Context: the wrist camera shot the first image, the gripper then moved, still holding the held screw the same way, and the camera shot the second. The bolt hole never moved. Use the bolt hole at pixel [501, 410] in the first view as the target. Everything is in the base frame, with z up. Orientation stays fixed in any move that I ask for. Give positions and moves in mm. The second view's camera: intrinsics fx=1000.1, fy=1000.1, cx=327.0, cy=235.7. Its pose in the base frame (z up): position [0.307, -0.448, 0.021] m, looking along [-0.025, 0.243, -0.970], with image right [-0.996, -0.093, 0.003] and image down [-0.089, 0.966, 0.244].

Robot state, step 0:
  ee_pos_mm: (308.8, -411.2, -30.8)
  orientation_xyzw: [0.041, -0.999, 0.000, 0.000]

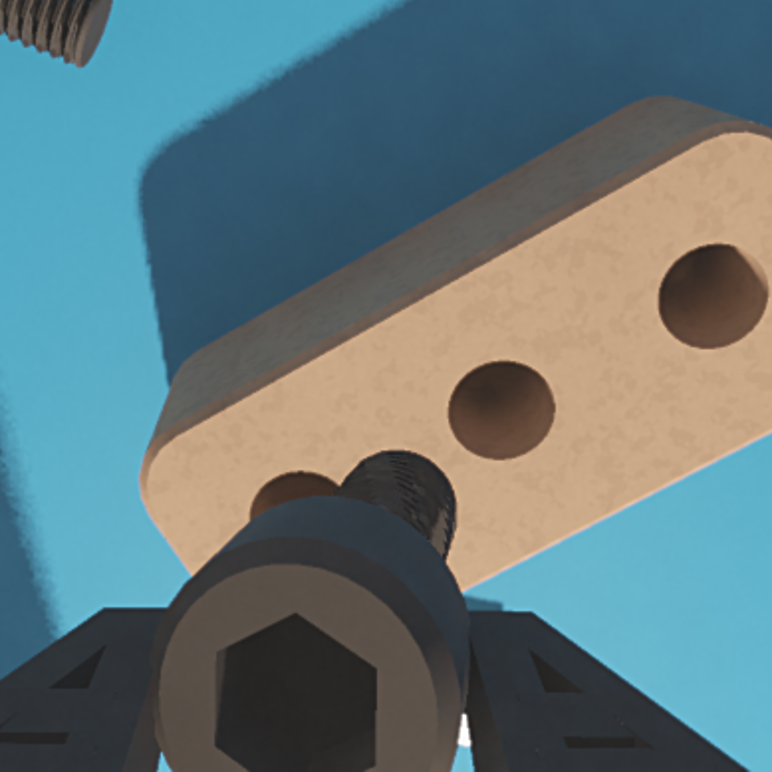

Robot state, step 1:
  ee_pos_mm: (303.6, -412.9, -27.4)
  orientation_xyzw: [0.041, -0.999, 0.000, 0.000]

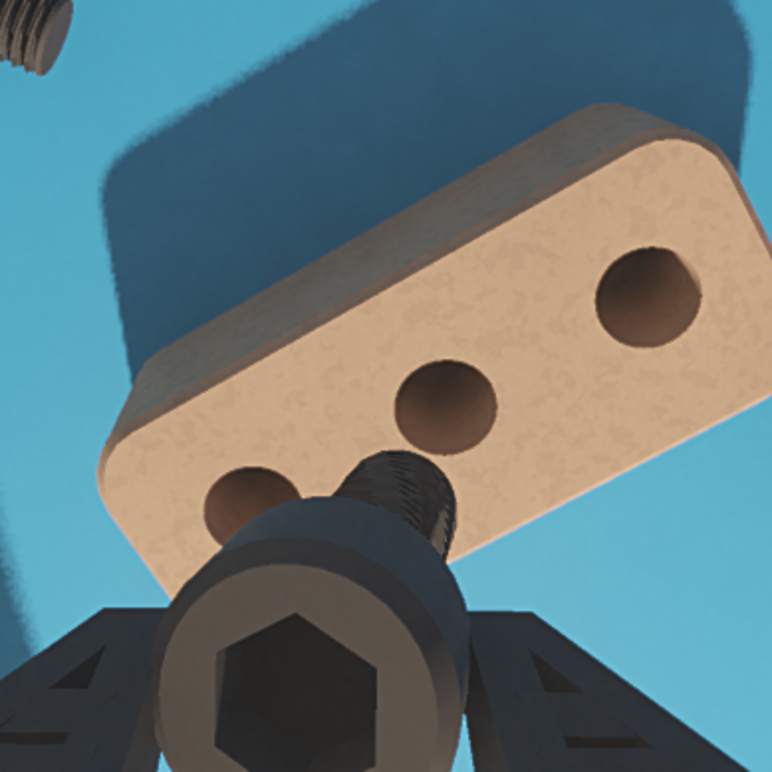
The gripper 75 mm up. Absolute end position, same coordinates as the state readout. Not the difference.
(303.6, -412.9, 47.6)

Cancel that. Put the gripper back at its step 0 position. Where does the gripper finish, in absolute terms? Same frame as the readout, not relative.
(308.8, -411.2, -30.8)
